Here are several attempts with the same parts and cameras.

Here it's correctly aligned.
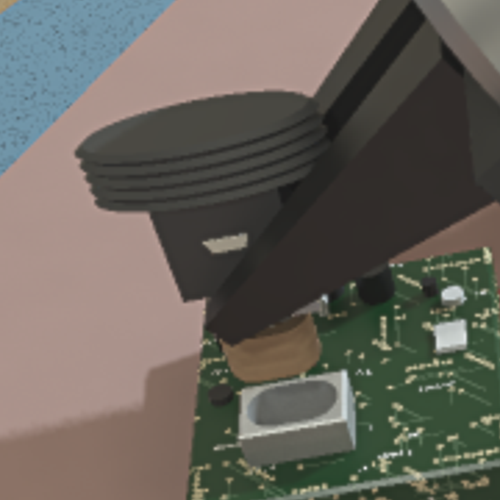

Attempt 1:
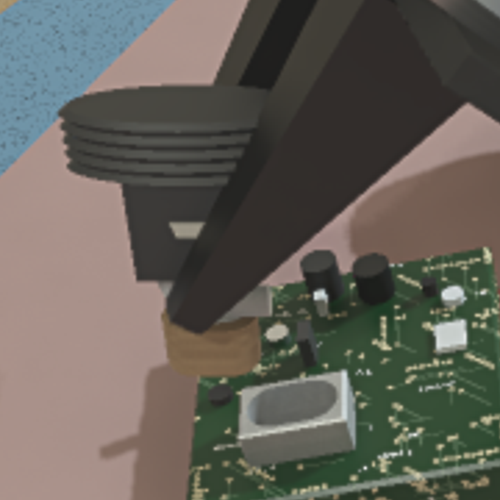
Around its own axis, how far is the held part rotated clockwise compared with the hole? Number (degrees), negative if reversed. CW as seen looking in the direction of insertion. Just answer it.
1
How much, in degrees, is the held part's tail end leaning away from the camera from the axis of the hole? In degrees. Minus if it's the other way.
1
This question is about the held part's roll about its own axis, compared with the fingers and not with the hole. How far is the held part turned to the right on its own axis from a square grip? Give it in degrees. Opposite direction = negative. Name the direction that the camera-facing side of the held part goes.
-15

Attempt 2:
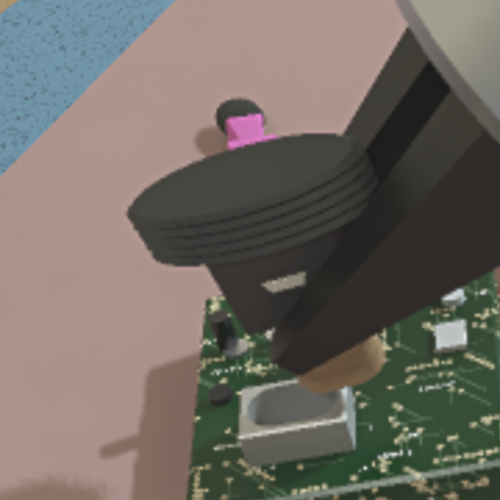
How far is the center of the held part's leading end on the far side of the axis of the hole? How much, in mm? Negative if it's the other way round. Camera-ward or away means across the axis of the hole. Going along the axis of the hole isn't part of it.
0.3
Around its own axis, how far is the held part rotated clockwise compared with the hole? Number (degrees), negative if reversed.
0
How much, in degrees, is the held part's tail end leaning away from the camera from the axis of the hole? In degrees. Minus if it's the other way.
-9
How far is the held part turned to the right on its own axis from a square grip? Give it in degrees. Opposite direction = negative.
0

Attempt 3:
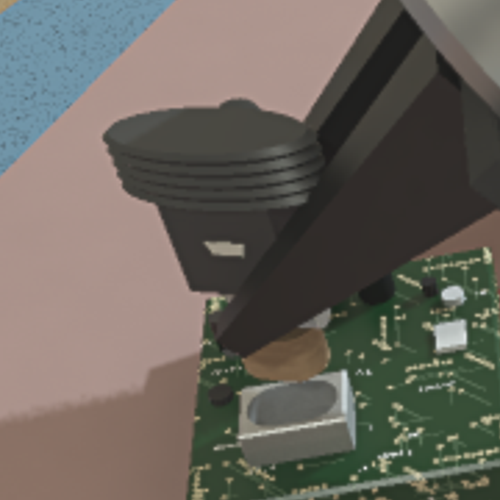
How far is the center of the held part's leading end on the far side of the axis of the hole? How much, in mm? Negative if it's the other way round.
4.6
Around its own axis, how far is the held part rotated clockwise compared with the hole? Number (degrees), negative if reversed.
24
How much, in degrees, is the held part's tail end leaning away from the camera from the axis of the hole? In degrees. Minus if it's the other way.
1
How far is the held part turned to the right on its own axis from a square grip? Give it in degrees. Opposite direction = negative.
-24

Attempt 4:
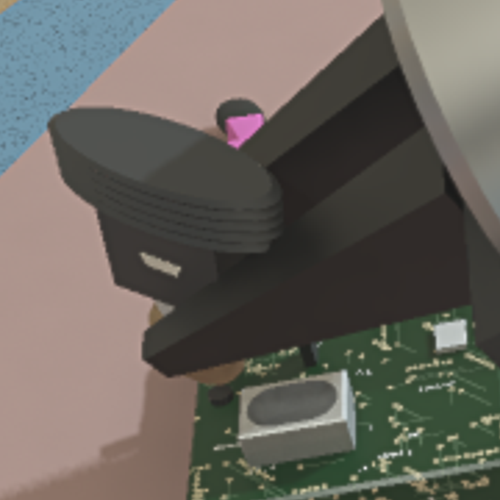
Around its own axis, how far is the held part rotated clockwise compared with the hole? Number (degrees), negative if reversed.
28
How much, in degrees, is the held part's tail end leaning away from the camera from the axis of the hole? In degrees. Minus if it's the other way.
-15
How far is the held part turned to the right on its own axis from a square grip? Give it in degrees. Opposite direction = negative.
-28
